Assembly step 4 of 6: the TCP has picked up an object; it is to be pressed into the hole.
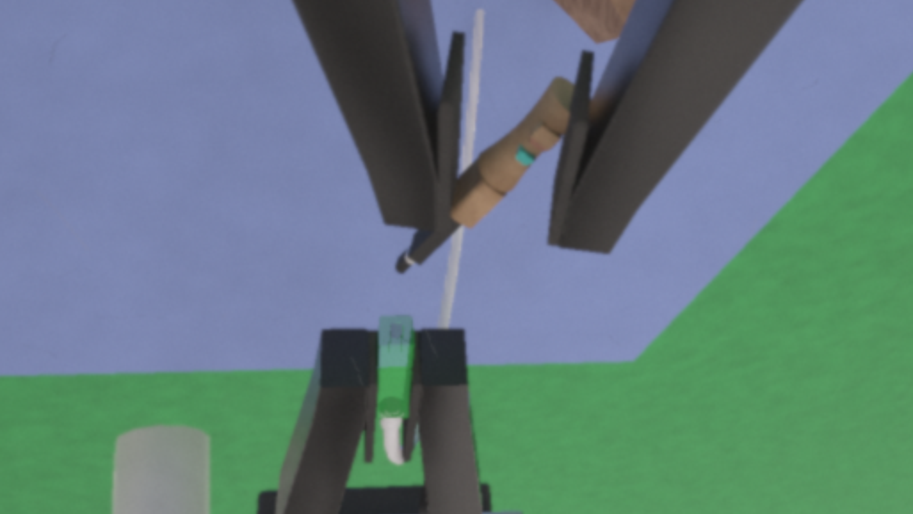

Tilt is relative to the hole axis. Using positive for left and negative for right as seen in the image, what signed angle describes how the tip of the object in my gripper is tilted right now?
31°
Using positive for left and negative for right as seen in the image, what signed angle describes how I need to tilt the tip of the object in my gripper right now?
-31°
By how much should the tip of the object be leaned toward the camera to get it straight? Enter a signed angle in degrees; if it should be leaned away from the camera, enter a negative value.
5°
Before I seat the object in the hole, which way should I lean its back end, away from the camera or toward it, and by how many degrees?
Away from the camera, by 5 degrees.
